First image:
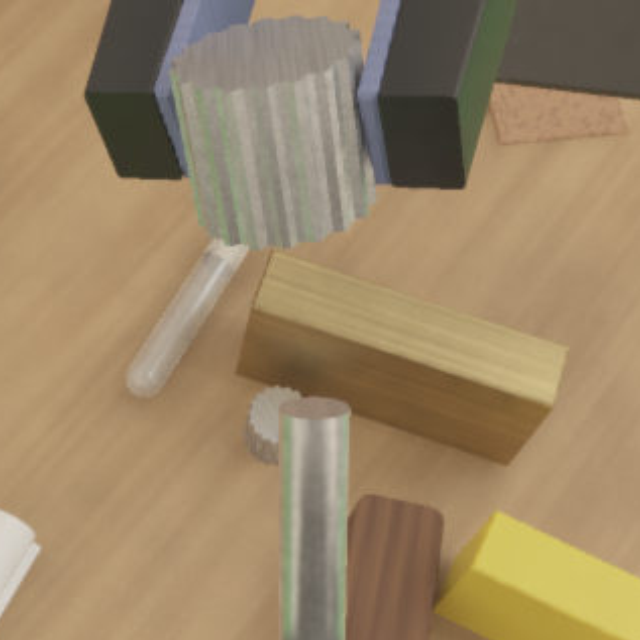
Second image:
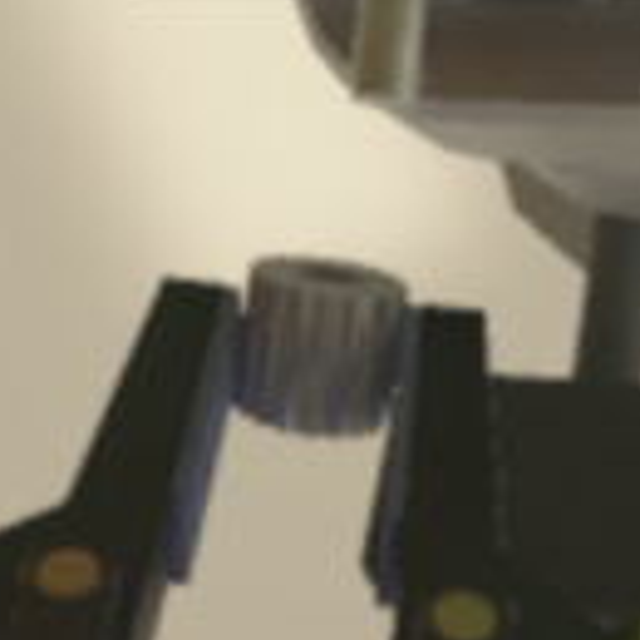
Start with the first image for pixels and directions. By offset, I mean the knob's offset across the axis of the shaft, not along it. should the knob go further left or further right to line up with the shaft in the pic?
further right
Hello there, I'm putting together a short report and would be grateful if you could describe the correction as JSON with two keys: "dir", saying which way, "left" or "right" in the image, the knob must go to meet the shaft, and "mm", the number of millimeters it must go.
{"dir": "right", "mm": 2.5}
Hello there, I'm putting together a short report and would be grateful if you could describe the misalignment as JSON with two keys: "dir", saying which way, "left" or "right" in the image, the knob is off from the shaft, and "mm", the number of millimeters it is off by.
{"dir": "left", "mm": 2.5}
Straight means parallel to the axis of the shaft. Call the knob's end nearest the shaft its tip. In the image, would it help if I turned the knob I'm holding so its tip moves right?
No
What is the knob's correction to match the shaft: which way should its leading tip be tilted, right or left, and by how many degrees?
Left, 8 degrees
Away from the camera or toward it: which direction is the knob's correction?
Toward the camera.
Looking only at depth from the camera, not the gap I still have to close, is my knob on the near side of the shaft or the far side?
It's on the far side.
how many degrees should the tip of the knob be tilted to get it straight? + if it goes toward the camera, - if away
+17°
